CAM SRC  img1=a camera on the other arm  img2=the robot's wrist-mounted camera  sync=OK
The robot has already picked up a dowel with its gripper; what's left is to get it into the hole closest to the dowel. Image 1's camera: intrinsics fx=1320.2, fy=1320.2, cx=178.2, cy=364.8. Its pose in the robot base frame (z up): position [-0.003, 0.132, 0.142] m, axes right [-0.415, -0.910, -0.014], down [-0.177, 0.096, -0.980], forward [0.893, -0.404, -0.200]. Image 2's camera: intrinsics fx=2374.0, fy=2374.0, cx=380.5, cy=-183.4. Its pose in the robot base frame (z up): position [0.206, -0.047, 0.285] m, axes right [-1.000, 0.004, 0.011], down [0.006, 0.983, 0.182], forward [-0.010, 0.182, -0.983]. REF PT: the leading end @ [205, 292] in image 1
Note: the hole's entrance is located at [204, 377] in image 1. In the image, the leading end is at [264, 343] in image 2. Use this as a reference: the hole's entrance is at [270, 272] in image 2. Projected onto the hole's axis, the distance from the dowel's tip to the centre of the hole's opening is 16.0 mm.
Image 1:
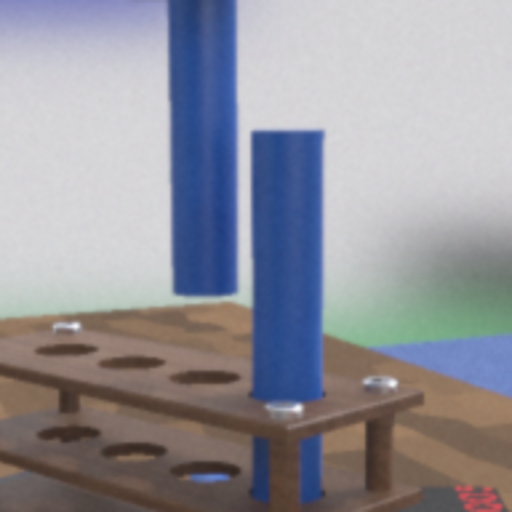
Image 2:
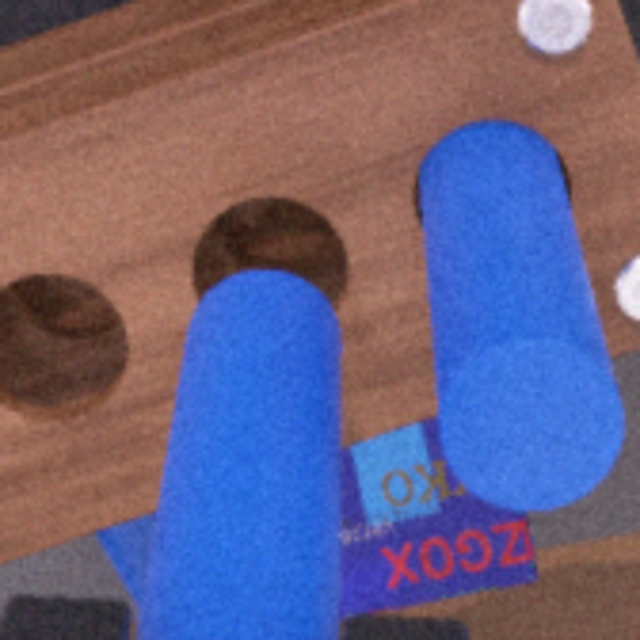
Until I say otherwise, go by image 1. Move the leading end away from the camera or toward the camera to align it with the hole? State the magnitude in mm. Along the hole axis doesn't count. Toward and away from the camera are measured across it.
0.0 mm

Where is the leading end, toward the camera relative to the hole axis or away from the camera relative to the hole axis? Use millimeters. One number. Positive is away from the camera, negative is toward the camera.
0.0
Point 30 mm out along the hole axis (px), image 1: [203, 215]
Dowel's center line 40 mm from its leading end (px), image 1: [202, 68]
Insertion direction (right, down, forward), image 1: [0.01, 0.98, 0.20]
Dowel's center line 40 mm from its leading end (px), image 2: [241, 597]
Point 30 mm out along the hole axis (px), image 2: [256, 422]
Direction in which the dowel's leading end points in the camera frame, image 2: [-0.01, -0.18, 0.98]
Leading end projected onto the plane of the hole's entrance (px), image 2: [271, 269]
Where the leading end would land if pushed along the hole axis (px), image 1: [206, 377]
